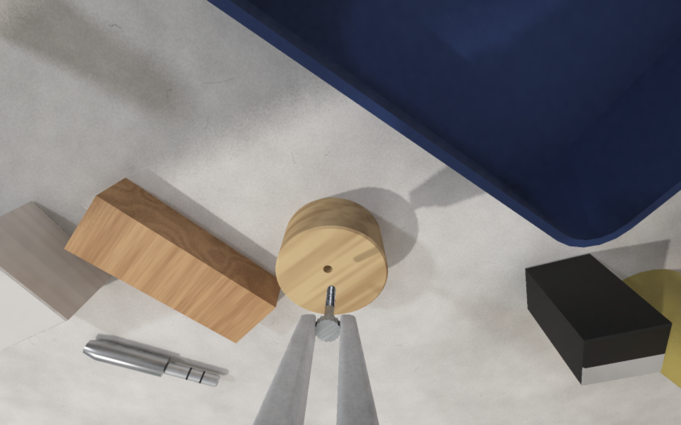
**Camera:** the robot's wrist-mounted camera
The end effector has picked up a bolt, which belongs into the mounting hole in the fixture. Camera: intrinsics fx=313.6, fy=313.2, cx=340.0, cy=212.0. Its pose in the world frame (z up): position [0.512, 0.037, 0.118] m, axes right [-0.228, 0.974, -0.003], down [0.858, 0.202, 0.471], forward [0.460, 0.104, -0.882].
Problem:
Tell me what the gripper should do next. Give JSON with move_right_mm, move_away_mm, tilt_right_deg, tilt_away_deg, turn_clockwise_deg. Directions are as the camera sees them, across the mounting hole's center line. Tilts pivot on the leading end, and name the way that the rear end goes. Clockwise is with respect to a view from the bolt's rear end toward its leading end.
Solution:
{"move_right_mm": -1.7, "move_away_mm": 2.1, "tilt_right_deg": 2, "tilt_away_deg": 12, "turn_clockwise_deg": 0}

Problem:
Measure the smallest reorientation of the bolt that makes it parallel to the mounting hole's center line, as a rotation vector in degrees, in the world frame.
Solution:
[-4, 11, 0]

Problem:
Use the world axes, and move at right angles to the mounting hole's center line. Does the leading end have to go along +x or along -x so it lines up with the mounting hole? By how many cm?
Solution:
+x, 0.24 cm

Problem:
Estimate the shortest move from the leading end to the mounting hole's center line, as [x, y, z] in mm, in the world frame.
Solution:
[2.4, -1.3, 0.0]

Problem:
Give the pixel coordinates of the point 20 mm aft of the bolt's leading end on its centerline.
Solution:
(328, 326)

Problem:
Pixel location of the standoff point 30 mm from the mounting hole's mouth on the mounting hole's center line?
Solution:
(323, 333)

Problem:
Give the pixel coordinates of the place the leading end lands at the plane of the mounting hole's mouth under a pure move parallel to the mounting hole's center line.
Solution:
(332, 264)

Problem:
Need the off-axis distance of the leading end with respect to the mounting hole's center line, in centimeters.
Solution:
0.27 cm
